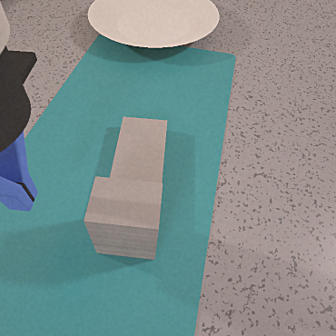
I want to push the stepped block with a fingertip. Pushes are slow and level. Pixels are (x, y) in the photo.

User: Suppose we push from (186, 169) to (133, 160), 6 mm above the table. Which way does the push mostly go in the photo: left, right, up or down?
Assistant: left

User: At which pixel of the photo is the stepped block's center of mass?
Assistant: (133, 192)

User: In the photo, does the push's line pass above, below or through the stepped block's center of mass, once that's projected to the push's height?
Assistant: Above it

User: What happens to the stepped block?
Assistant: It slides, and turns counterclockwise by about 30° (seen from above).
